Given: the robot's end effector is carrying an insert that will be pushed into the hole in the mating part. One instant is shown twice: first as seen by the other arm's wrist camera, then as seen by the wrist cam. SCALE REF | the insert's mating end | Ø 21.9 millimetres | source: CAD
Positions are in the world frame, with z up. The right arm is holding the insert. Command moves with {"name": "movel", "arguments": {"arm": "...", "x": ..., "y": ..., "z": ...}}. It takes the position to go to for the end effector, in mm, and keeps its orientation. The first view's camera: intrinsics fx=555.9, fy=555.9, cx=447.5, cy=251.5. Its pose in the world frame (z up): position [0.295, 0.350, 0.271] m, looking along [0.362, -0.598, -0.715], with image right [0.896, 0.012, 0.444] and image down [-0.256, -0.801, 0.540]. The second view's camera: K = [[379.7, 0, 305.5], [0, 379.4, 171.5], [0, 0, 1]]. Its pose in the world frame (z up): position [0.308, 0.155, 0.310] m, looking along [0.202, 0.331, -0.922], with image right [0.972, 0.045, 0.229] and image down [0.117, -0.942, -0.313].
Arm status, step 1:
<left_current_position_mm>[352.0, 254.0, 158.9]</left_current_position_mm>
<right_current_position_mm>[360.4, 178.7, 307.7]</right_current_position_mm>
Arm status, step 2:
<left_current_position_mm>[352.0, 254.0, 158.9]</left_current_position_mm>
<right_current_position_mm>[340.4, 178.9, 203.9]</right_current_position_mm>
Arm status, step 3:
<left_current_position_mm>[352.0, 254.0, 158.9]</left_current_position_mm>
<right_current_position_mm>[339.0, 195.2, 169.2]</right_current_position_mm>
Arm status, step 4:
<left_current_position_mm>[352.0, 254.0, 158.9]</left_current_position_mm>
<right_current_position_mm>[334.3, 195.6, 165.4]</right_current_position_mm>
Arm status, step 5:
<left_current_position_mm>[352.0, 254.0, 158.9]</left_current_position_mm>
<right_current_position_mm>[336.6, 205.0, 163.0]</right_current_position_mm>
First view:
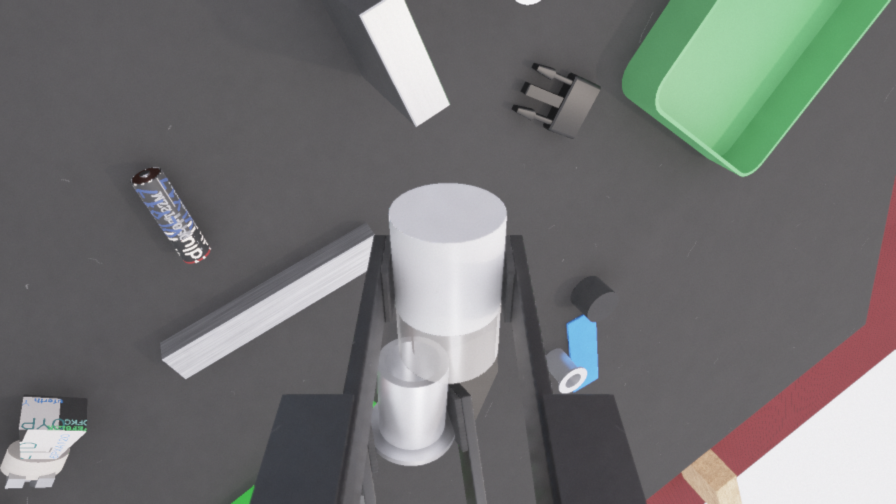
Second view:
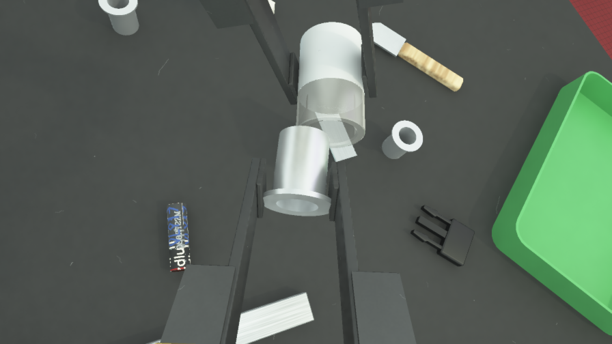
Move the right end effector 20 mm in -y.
{"name": "movel", "arguments": {"arm": "right", "x": 336.6, "y": 185.0, "z": 163.0}}
